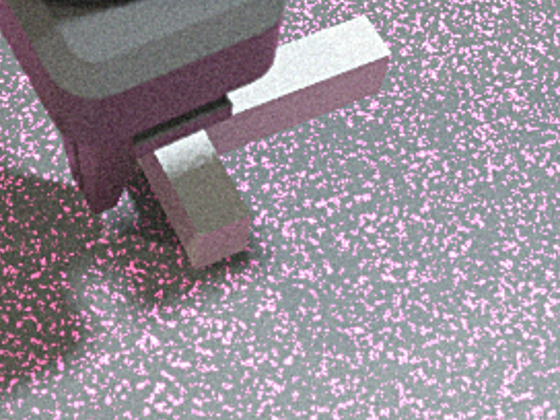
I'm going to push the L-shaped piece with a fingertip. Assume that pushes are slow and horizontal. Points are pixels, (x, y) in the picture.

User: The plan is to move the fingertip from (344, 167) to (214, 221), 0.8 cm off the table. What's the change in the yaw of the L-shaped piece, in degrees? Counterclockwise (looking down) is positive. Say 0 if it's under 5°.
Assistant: -9

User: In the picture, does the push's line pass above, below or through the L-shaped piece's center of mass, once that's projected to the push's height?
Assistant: Below it

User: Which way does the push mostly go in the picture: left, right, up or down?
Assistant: left
